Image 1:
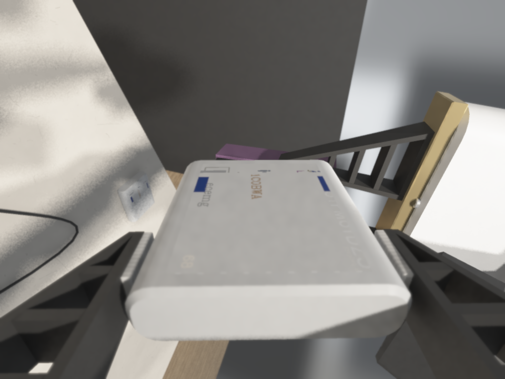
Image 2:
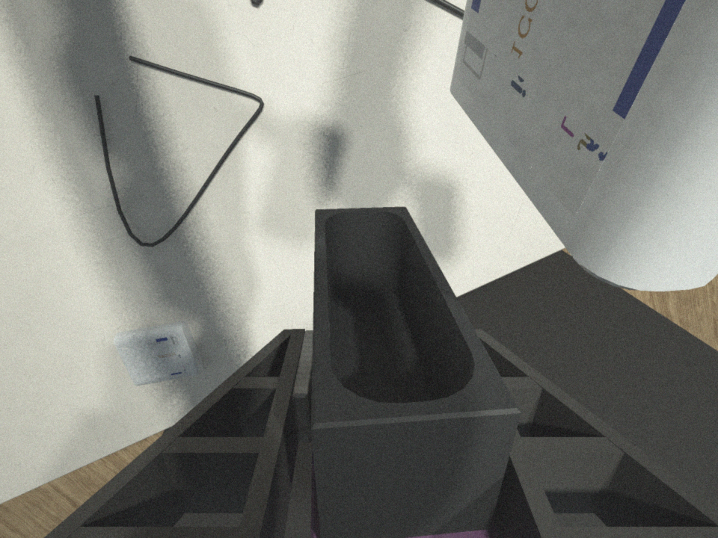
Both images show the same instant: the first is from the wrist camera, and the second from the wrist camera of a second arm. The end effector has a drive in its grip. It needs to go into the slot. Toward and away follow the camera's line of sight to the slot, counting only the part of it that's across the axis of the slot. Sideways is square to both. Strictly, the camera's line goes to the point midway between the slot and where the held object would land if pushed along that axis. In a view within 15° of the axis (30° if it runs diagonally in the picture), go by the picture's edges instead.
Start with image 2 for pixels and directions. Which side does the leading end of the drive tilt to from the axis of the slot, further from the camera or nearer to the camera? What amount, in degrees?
Further, 14°
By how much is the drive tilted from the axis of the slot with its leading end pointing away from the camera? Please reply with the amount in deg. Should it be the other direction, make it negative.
14
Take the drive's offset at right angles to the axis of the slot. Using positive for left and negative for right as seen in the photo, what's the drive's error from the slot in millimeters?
-25 mm
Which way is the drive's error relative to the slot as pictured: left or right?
Right
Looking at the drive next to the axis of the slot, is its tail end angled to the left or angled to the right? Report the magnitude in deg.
Right, 6°
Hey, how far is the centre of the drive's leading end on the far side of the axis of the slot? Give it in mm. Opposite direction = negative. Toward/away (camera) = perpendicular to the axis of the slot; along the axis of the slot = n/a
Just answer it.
7
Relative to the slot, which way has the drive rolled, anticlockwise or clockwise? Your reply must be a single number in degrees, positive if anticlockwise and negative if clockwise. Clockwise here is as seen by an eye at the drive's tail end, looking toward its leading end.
2
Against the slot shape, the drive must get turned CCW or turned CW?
CW
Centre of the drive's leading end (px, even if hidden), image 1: [259, 177]
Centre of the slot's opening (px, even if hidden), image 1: [262, 203]
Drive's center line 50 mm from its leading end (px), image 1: [265, 262]
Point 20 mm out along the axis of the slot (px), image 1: [253, 226]
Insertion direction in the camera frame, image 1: [0.25, -0.48, 0.84]
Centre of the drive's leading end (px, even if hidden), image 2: [541, 158]
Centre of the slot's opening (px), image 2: [378, 270]
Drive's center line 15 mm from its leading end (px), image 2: [580, 57]
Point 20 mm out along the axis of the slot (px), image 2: [380, 160]
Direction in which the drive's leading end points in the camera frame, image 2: [-0.04, 0.72, 0.70]
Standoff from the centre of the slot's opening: 20 mm
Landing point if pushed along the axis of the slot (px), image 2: [517, 268]
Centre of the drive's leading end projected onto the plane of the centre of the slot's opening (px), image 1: [268, 158]
